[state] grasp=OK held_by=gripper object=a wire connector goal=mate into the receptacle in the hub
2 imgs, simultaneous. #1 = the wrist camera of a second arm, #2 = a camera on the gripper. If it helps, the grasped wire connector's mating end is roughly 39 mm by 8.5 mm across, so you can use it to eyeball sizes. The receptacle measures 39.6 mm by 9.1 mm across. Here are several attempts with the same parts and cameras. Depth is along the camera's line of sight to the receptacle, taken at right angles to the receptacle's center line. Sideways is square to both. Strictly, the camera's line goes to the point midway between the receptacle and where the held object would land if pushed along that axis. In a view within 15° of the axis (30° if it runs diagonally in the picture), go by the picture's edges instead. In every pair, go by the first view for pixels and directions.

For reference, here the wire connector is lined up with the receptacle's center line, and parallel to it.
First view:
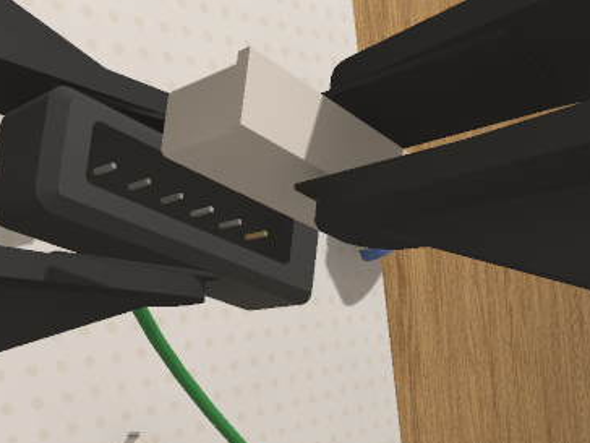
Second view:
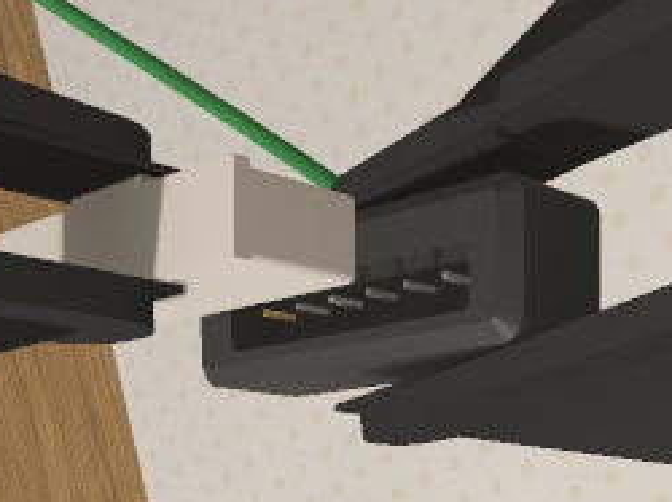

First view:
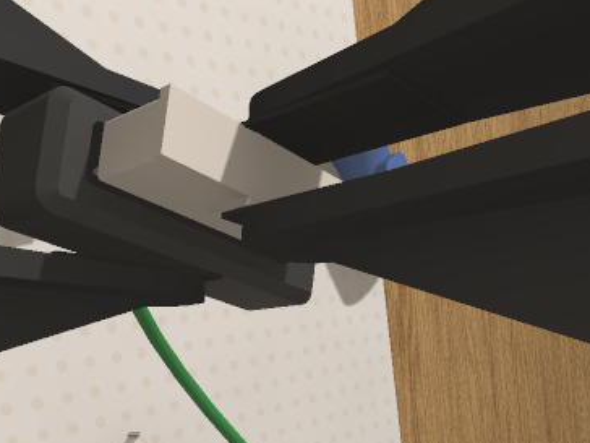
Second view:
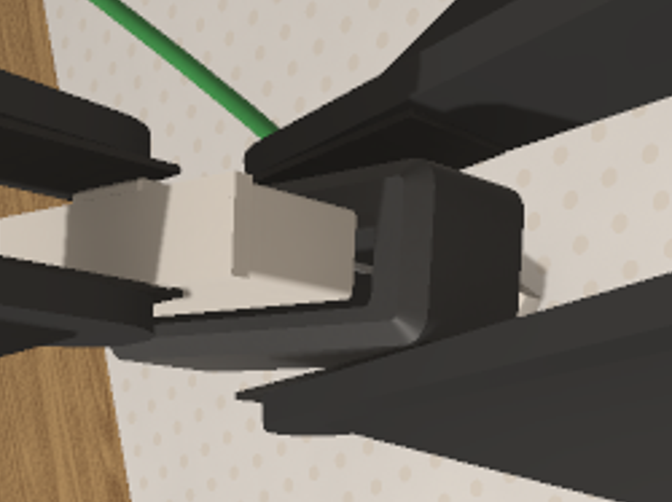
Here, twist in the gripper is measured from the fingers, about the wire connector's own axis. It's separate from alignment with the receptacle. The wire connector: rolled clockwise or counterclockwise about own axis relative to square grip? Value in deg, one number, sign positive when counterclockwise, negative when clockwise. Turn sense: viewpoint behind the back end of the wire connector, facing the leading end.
-5
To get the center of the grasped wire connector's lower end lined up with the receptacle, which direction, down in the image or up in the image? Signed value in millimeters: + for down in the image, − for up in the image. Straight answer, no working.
-0.2
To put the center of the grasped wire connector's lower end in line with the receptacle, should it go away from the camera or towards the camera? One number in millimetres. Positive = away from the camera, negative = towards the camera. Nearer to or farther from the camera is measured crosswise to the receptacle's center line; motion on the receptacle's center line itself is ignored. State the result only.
-0.1
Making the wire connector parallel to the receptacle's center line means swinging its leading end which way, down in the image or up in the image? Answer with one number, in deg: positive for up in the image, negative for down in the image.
0
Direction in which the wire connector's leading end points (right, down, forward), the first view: [-0.75, -0.01, 0.66]
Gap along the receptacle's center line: 1.9 mm

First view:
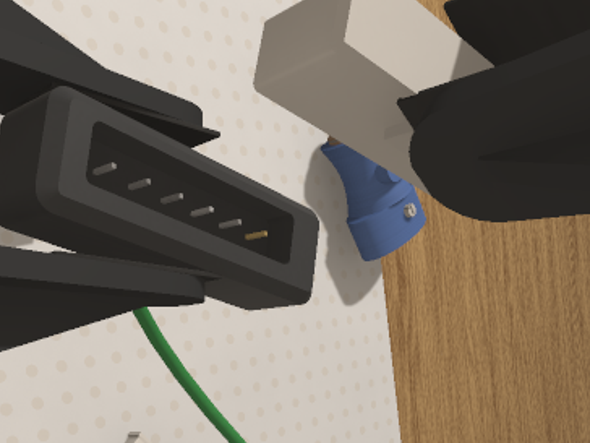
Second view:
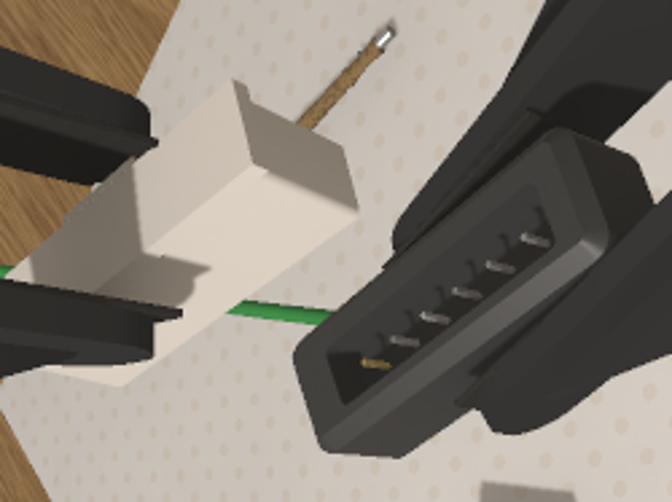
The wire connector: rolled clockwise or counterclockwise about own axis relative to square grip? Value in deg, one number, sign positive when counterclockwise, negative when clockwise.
+21
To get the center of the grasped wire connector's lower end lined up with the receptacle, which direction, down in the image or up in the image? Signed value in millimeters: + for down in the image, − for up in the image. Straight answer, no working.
+2.5
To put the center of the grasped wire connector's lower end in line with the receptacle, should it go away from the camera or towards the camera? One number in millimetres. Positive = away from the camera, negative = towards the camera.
-1.2
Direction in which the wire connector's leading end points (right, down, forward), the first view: [-0.67, -0.04, 0.74]
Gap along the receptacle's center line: 35.2 mm
